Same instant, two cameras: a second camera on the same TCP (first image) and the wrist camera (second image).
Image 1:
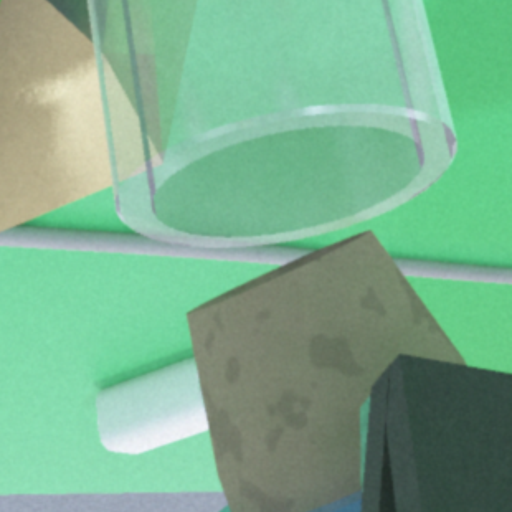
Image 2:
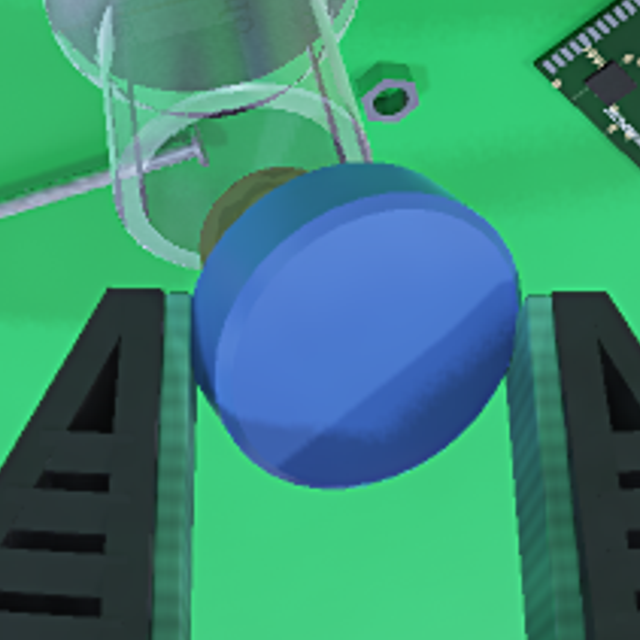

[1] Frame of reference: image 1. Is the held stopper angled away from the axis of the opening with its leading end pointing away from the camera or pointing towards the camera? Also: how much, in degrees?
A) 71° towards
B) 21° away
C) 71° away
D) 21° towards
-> D
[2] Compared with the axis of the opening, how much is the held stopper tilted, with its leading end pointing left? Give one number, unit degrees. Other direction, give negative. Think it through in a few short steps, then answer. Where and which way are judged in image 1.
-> Leading end at (279, 271)
10 mm back along its center line: (335, 399)
If it were straight, that would be at (304, 407)
The difference has a component of 31.8 px right
At about 14.24 px/mm, that's 31.8 / 14.24 = 2.2 mm
Its back end leans asin(2.2 / 10) = 13° that way, so its leading end points left
So: 13
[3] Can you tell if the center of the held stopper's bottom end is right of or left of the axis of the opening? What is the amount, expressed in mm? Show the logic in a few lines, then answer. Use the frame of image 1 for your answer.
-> Leading end at (279, 271), opening at (290, 185)
Gap along the axis ≈ 5.9 mm
Pushed straight in, it lands at (265, 195)
Its miss has a component of 25.9 px left
Scale that way ≈ 13.63 px/mm
Offset = 25.9 / 13.63 = 1.9 mm
So: 1.9 mm left
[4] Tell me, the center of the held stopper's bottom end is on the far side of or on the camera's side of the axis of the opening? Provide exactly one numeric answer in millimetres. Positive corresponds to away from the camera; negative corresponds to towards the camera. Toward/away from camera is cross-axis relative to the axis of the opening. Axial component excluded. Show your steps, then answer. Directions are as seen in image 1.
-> Image 1: leading end at (279, 271), opening at (290, 185)
Image 2: leading end at (272, 238), opening at (244, 186)
Let g be the gap along the axis, d the offset away from image 1's camera, and s the offset to the right in image 1
s ≈ -1.9 mm
In image 1 it looks 5.9 mm out along the axis: 0.93 g + 0.36 d = 5.9
In image 2 it looks 1.6 mm across the axis (right is positive): 0.96 d - 0.29 s = 1.6
Solving: g = 5.9 mm, d = 1.1 mm
So: 1.1
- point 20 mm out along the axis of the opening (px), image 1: (342, 457)
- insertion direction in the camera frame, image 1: [-0.21, -0.88, 0.43]
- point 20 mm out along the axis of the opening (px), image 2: (279, 347)
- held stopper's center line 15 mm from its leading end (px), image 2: (337, 308)
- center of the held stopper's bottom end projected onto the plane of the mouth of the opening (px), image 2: (262, 194)
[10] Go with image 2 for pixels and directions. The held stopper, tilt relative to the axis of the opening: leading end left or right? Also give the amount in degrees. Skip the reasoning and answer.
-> 15° left
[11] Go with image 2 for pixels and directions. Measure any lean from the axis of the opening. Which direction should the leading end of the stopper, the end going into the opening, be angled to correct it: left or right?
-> right
